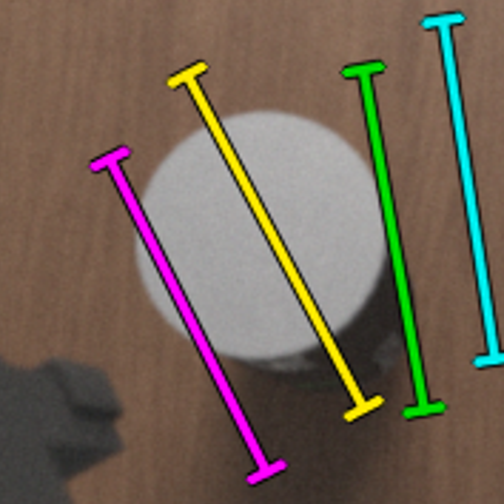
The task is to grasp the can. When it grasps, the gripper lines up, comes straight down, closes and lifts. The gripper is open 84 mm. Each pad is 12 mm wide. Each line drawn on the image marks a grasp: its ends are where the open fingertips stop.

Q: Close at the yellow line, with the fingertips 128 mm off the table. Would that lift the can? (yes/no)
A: yes
